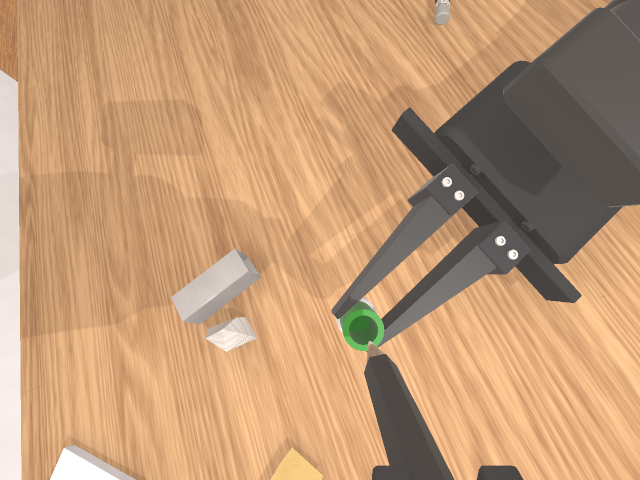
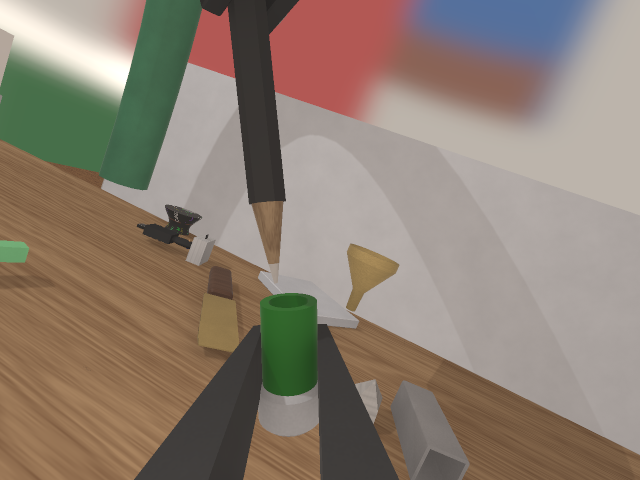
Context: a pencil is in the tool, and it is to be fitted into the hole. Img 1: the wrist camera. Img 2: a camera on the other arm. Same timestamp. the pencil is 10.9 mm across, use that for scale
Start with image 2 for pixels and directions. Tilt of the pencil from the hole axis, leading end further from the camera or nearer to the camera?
Nearer
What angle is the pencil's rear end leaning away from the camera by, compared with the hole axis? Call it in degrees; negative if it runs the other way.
5
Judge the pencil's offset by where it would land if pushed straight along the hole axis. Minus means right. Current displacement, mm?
3.7 mm
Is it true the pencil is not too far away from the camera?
No
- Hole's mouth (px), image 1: (363, 330)
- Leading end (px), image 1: (369, 342)
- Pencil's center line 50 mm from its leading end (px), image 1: (398, 416)
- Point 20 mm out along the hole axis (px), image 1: (370, 342)
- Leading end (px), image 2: (275, 283)
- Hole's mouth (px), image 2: (288, 301)
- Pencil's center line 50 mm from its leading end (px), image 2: (258, 112)
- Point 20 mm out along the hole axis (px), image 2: (287, 234)
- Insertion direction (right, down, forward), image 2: [0.01, 0.99, 0.12]
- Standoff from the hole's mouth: 5.3 mm
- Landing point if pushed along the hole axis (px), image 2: (276, 300)
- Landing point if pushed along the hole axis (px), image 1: (367, 338)
